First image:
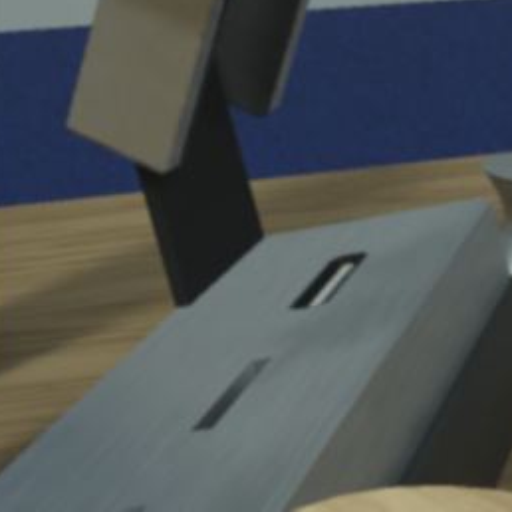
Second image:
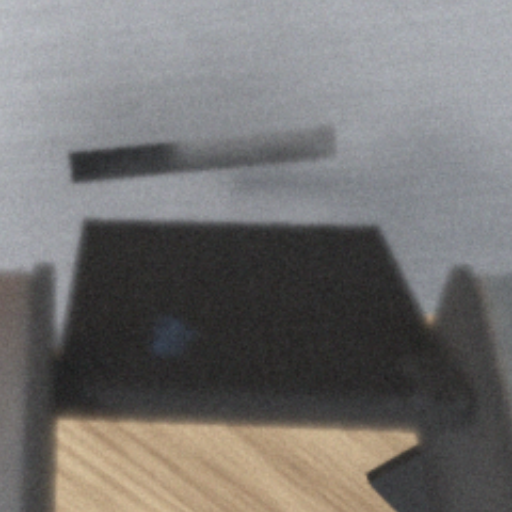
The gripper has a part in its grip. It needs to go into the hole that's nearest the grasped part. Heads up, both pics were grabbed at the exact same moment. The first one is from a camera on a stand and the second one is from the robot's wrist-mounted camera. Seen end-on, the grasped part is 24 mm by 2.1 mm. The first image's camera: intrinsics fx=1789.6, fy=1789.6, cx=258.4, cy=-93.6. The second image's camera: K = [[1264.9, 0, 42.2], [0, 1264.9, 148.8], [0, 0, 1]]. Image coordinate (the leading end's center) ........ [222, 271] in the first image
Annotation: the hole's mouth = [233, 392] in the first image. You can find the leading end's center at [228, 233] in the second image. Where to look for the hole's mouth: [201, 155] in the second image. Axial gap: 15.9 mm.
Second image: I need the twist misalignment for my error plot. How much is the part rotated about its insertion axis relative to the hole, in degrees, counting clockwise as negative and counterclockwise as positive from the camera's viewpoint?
-6°

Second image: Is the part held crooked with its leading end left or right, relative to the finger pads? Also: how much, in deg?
right, 3 degrees

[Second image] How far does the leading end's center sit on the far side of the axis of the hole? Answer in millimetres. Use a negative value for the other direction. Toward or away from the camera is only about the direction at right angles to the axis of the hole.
+2.7

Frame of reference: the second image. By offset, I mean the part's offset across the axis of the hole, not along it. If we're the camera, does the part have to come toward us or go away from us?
toward us

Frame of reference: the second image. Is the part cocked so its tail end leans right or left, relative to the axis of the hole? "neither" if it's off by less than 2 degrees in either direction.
left

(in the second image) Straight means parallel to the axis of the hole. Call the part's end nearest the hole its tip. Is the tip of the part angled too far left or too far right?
Too far right
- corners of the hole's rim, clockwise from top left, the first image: [251, 360], [272, 357], [212, 428], [189, 431]
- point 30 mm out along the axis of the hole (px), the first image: [175, 172]
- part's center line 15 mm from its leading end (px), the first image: [191, 163]
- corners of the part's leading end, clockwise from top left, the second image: [83, 218], [378, 224], [376, 249], [83, 241]
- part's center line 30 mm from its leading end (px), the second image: [254, 395]
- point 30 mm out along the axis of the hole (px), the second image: [235, 262]
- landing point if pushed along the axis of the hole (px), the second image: [211, 180]
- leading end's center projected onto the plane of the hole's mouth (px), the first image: [252, 387]

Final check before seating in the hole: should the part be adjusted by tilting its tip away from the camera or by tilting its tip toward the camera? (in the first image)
It should be adjusted by tilting its tip 3° toward the camera.

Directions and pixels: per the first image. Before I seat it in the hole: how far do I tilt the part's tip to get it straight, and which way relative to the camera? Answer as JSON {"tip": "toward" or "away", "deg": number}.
{"tip": "toward", "deg": 3}
